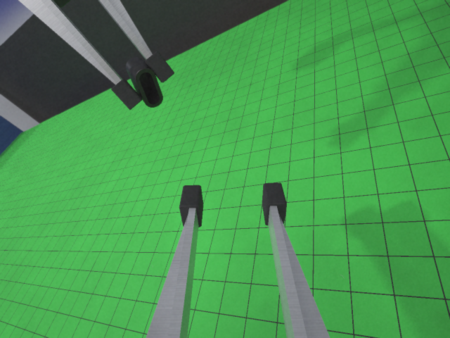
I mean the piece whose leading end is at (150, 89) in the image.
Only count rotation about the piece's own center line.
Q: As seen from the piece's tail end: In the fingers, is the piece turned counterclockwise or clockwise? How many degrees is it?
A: counterclockwise, 17.9°
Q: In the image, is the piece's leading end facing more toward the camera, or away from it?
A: toward
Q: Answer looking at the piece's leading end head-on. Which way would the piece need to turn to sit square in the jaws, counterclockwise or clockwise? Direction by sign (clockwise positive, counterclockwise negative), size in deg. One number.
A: -17.9
